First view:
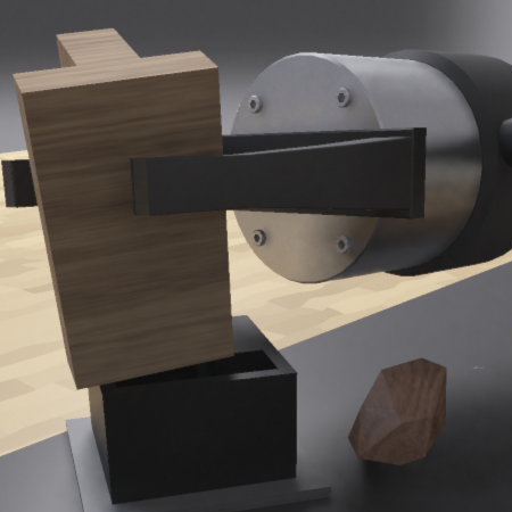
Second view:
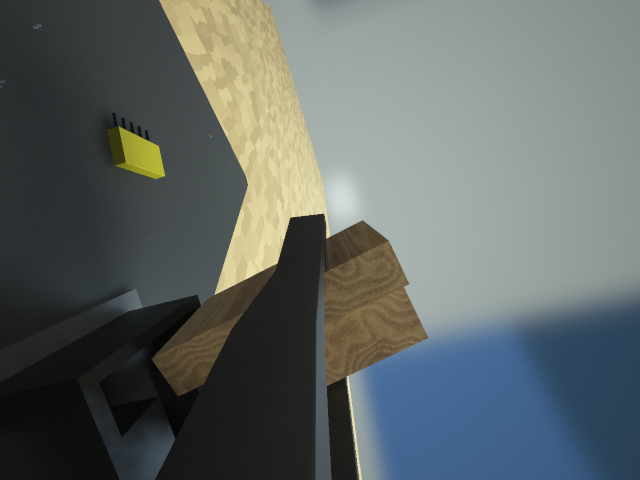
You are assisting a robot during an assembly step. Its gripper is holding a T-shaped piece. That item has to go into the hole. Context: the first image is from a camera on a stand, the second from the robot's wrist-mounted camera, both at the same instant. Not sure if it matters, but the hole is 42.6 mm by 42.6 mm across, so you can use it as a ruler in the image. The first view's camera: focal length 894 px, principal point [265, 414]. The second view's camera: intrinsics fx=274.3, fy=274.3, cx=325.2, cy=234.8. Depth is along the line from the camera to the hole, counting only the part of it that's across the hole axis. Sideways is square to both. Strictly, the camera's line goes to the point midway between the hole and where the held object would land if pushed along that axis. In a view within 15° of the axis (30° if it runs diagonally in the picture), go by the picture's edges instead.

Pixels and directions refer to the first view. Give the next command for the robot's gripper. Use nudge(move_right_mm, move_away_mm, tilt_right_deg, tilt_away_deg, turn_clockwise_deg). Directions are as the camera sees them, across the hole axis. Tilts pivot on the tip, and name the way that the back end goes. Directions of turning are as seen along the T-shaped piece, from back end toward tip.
nudge(11.8, 1.9, 2, 13, 4)
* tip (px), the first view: [138, 332]
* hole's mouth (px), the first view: [182, 350]
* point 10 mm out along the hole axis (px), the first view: [181, 316]
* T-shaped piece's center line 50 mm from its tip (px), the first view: [115, 153]
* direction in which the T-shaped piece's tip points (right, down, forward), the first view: [0.02, 0.80, 0.61]
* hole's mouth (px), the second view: [181, 395]
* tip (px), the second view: [216, 368]
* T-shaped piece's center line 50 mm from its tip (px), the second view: [339, 308]
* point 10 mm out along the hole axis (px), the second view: [209, 389]
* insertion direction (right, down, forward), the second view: [-0.96, 0.24, 0.10]
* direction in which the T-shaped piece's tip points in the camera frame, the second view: [-0.89, 0.45, 0.05]
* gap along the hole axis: 6.5 mm
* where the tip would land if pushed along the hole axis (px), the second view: [200, 371]
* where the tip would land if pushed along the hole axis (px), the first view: [140, 355]
